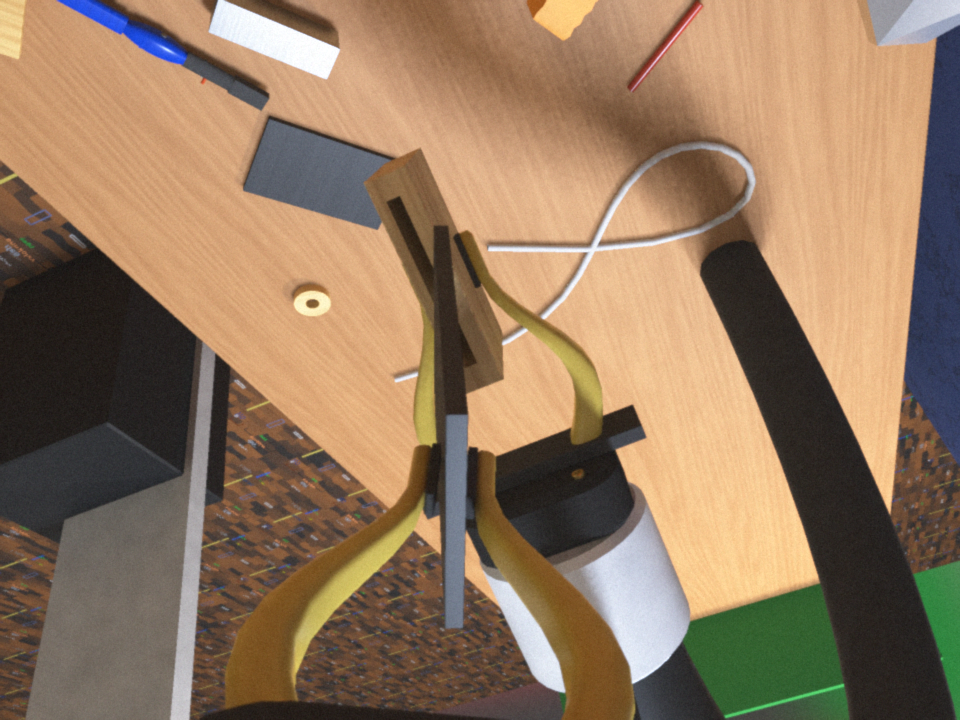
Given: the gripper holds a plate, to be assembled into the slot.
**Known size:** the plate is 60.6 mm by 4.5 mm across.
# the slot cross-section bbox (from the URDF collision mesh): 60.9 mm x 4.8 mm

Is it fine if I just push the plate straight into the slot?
Not yet. Swing the plate's tail end 7° left and 9° to the near side, pivoting on its tip. Turn it 25° counterclockwise, as seen from its tail end. Move the plate 4.5 mm left and 7.1 mm to the near side. Then slide it straight in.
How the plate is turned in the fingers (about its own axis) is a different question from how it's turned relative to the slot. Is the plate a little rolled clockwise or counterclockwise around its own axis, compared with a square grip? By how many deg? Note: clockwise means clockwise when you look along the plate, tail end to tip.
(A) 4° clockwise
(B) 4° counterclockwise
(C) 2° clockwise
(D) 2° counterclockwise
B
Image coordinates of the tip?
(440, 314)
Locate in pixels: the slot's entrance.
(433, 285)
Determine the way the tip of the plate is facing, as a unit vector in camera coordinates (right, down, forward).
[-0.07, -0.51, 0.86]
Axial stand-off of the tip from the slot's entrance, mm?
5.6 mm
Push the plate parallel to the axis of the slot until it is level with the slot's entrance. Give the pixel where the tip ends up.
(441, 309)
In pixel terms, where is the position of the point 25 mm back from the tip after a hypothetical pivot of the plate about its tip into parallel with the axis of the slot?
(435, 339)
